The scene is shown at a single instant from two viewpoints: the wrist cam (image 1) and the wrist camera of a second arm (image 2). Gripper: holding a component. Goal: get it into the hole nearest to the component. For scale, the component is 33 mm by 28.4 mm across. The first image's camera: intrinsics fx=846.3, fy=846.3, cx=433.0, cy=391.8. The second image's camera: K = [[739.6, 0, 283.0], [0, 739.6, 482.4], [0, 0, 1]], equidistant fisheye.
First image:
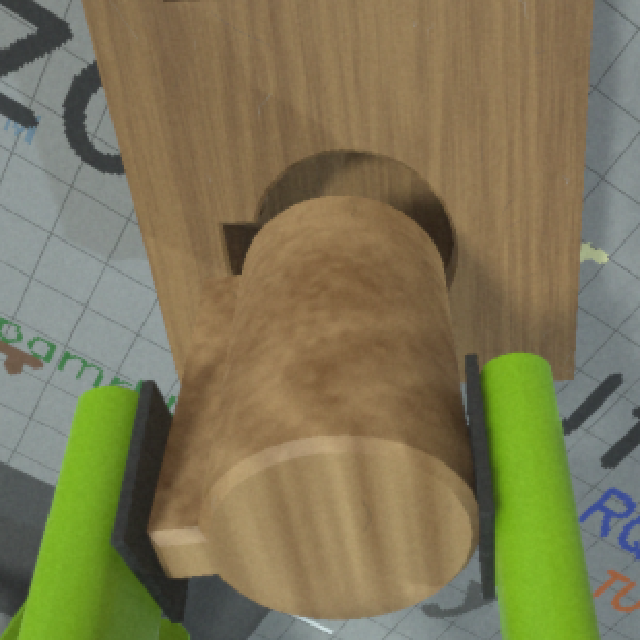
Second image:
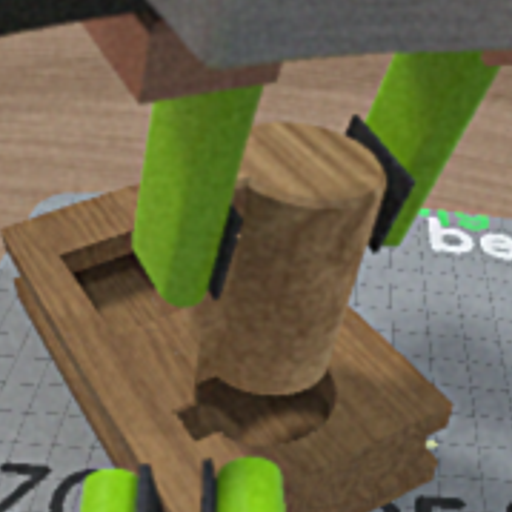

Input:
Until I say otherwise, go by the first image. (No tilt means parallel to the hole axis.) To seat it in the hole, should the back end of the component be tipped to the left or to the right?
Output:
left
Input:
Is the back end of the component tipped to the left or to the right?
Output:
right
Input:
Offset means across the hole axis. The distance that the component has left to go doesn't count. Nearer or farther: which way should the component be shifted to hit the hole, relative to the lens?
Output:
Farther
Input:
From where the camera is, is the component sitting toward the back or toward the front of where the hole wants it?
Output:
front
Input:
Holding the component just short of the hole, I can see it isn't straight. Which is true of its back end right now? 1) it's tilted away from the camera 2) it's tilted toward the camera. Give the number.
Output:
1
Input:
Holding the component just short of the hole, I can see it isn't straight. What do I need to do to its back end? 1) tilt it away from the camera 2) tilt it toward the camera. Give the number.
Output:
2
